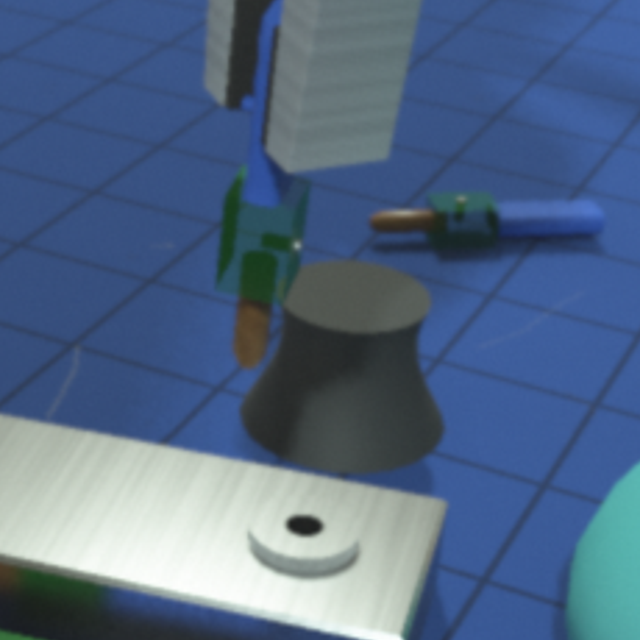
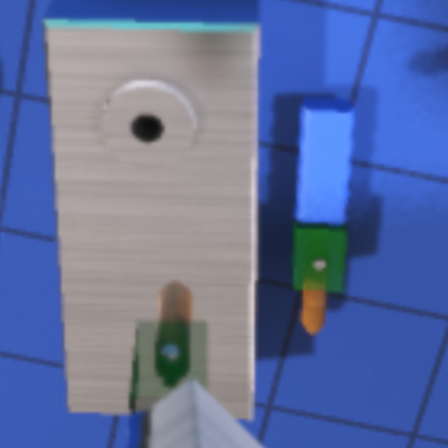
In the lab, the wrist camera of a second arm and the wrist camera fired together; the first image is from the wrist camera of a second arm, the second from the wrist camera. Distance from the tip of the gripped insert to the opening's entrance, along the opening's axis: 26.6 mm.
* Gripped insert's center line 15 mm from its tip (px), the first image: (260, 258)
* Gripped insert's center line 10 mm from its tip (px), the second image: (173, 338)
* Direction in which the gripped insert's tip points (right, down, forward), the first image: [-0.09, 0.83, 0.56]
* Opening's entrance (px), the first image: (304, 525)
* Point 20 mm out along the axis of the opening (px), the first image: (316, 395)
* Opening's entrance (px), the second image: (147, 128)
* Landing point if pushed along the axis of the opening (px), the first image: (236, 542)
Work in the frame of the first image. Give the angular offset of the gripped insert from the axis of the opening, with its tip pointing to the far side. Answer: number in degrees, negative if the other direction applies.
3.9
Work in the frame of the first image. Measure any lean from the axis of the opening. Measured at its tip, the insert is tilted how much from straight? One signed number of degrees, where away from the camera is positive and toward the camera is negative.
+3.9°
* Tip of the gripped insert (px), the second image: (175, 286)
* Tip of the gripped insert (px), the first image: (248, 364)
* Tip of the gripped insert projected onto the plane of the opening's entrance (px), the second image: (190, 171)
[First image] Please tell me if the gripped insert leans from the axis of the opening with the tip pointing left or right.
Left
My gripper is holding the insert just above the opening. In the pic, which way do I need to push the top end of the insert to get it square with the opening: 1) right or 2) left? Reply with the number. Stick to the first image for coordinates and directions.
2
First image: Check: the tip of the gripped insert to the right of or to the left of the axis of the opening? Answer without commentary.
Left
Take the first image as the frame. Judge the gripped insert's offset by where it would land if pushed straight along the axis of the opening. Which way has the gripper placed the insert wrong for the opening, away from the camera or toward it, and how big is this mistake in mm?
Toward the camera, 5 mm.
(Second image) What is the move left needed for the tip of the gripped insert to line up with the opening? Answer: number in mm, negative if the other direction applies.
8
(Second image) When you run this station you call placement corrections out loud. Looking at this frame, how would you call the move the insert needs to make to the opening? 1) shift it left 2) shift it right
1
